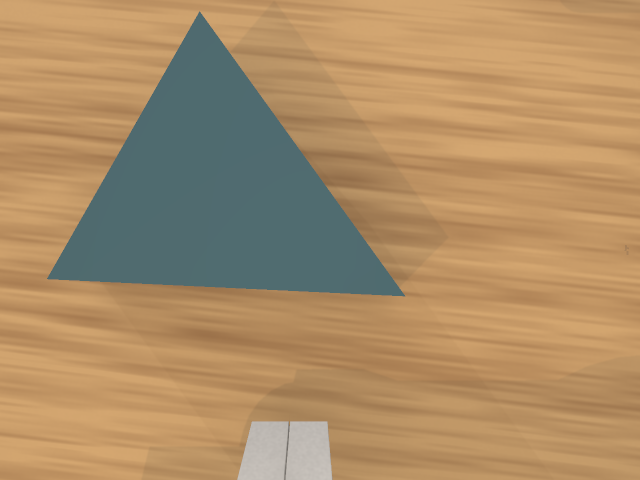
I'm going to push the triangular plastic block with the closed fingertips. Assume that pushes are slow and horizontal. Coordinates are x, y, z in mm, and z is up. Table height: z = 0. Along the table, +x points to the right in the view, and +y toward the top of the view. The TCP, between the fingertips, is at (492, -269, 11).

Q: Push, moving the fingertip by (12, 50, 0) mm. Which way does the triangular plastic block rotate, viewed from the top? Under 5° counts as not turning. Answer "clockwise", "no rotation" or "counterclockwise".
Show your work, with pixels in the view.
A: The push goes from (291, 450) to (346, 209).
In the view, it goes mostly up.
The center of mass is at (228, 202).
The push's line passes right of the center of mass.
Pushing up, right of the center of mass, turns it counterclockwise.
Answer: counterclockwise
